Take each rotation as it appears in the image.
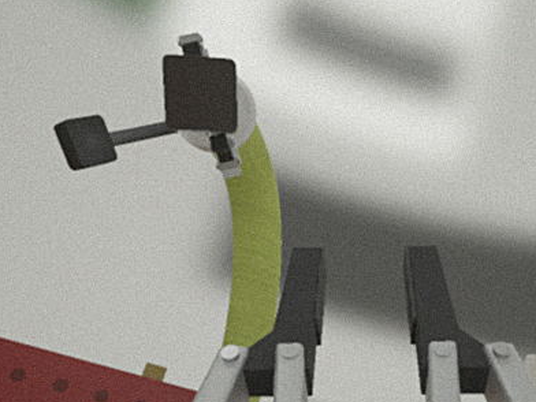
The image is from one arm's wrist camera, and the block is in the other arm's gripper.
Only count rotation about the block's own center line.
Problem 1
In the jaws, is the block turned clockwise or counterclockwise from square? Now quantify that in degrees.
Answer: clockwise, 15 degrees

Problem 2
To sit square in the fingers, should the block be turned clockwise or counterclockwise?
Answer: counterclockwise
